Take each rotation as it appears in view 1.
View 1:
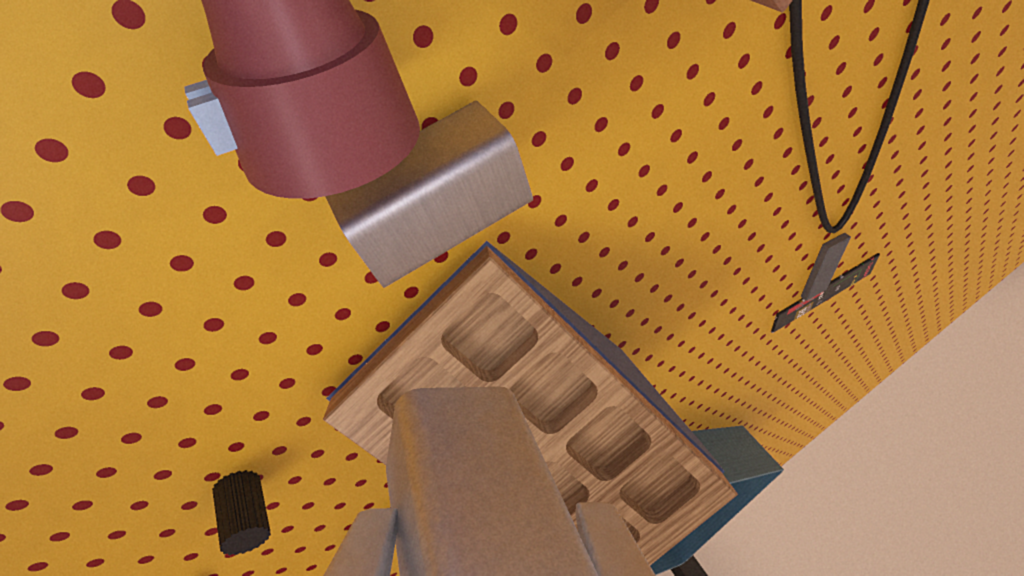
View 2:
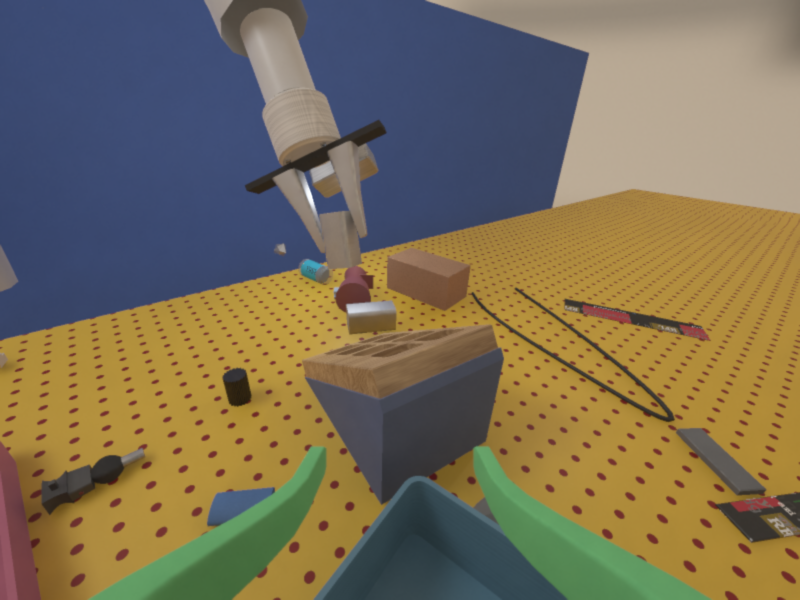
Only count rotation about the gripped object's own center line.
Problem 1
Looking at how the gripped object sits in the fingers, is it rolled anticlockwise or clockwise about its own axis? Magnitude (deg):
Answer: Clockwise, 12°
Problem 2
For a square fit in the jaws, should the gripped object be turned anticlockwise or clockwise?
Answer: Anticlockwise
